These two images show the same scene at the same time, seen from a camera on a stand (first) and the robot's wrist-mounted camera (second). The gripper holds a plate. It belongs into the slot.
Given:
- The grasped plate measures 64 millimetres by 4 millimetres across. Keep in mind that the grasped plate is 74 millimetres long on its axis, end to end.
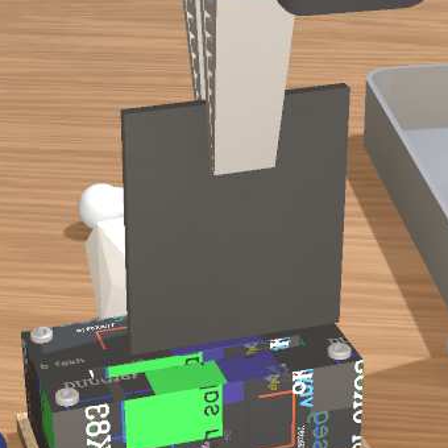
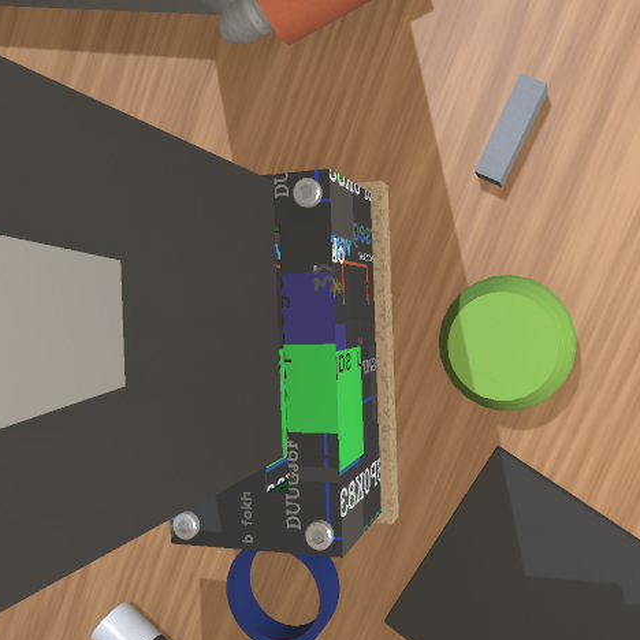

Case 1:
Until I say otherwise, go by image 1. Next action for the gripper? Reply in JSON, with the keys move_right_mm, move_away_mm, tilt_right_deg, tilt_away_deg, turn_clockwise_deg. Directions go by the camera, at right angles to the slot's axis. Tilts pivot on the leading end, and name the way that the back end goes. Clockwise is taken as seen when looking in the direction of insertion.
{"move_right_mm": -10.7, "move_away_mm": 0.7, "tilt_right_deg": -1, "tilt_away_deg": 0, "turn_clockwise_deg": 0}
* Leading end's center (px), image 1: x=234, y=335
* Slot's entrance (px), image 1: x=198, y=356
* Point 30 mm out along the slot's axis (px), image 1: x=197, y=267
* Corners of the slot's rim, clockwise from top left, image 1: x=88, y=369, x=299, y=334, x=306, y=344, x=93, y=379
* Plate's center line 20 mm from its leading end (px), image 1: x=235, y=275
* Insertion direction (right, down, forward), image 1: [0.03, 0.89, 0.46]
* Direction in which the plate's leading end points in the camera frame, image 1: [0.02, 0.88, 0.47]
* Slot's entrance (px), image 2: x=272, y=360
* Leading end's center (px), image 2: x=270, y=319
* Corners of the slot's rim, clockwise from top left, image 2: x=256, y=227, x=278, y=225, x=288, y=493, x=266, y=491
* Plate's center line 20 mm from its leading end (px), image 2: x=223, y=321
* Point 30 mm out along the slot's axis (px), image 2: x=200, y=374
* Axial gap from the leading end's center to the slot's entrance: 7.6 mm
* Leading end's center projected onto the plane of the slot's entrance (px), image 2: x=285, y=319
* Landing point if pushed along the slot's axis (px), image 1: x=235, y=357
